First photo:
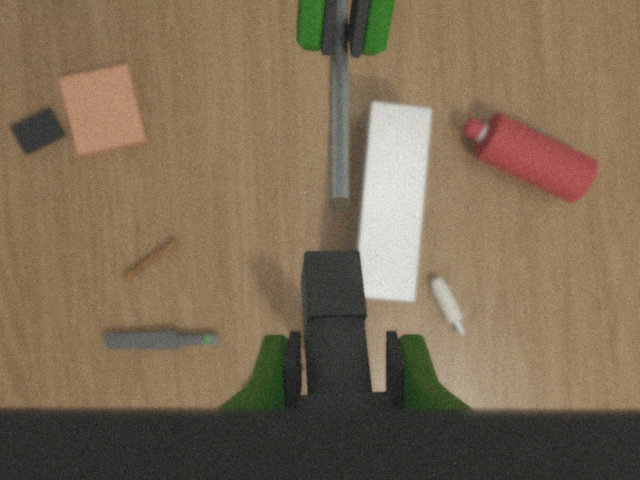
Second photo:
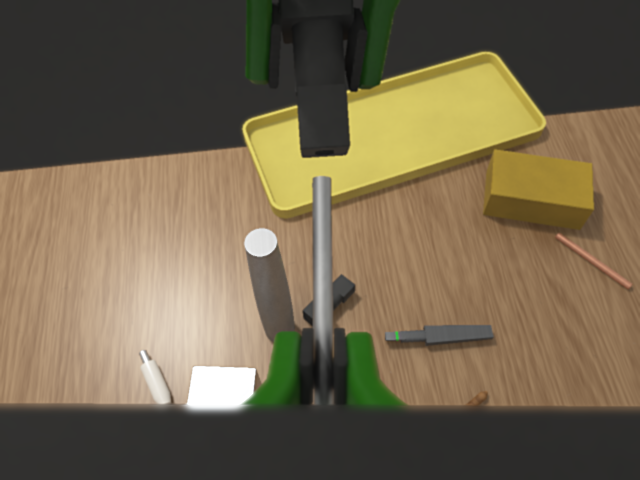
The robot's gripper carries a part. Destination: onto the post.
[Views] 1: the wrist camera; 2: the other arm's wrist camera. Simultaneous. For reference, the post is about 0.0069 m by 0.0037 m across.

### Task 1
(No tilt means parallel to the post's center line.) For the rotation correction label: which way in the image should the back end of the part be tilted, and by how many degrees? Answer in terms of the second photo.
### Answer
Right, 3°
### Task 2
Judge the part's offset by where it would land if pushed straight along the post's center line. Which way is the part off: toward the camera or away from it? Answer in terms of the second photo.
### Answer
Away from the camera, 9.3 mm.
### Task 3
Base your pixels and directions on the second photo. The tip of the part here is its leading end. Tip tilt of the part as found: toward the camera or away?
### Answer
As found, the tip is tilted 11° away from the camera.
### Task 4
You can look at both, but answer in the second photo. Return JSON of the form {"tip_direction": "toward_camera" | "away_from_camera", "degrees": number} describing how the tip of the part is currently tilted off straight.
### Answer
{"tip_direction": "away_from_camera", "degrees": 11}
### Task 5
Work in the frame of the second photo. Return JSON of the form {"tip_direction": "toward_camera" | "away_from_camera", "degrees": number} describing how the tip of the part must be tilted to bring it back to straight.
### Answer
{"tip_direction": "toward_camera", "degrees": 11}
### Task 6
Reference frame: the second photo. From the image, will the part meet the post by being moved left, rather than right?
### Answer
Yes
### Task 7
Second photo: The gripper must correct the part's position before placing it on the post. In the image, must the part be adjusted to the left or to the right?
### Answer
To the left
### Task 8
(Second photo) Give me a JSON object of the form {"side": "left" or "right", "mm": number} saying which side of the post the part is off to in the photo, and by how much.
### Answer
{"side": "right", "mm": 0.7}
